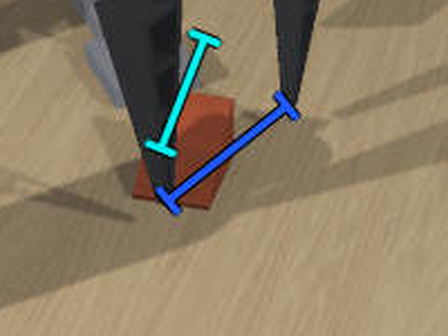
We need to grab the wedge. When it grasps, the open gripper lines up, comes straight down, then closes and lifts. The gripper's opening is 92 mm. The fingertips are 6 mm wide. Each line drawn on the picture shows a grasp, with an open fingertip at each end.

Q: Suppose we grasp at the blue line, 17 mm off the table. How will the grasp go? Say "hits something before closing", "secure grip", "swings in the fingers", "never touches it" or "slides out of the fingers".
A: slides out of the fingers
